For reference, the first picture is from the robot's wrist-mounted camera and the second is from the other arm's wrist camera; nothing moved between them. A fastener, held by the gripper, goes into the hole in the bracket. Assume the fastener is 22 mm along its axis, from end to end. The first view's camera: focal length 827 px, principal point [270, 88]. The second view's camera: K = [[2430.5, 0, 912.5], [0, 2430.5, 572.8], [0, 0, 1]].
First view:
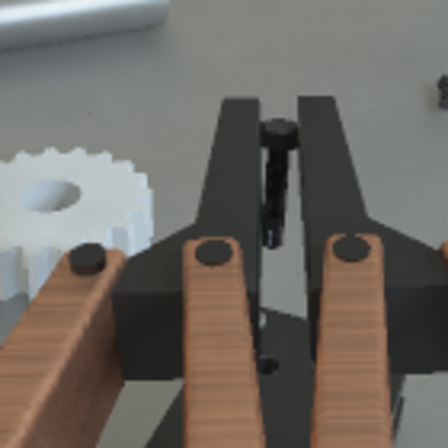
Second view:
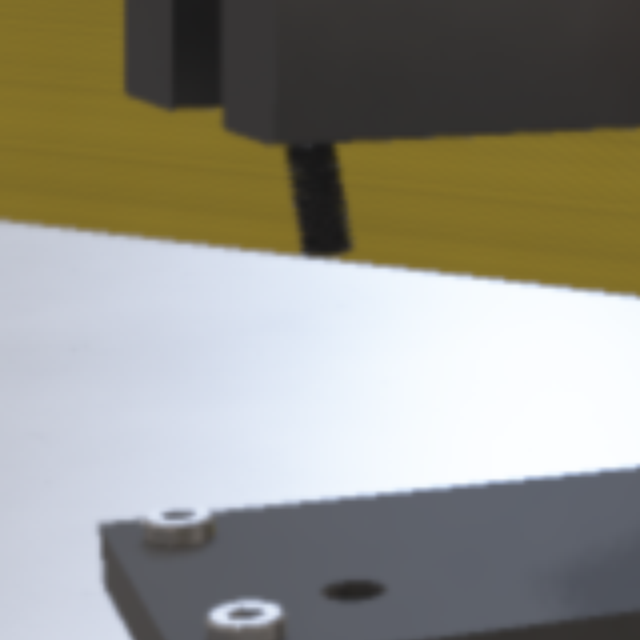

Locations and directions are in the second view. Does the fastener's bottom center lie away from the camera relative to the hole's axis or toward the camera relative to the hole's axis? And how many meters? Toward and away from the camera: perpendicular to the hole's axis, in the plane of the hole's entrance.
toward, 0.0006 m
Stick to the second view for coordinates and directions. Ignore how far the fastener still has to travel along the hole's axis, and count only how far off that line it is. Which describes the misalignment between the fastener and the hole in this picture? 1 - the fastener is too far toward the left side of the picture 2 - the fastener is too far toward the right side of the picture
1
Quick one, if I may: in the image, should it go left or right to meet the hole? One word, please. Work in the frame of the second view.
right
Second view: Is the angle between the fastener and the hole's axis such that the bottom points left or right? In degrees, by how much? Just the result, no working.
right, 6°
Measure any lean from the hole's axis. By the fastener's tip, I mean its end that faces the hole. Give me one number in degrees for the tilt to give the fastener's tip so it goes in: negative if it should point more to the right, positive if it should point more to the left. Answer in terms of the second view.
+6°
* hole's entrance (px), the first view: [267, 364]
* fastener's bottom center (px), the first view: [271, 243]
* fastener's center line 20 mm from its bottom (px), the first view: [279, 135]
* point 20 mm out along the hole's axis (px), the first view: [271, 276]
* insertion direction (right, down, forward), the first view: [-0.04, 0.91, 0.42]
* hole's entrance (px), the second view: [353, 590]
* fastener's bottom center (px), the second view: [327, 251]
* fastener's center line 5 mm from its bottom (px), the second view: [316, 183]
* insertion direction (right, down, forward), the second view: [-0.03, 0.95, 0.32]
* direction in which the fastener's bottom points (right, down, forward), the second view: [0.07, 0.92, 0.38]
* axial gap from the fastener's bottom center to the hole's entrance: 0.0261 m
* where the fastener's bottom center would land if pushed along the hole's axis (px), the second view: [345, 593]
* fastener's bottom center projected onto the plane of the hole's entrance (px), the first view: [266, 361]
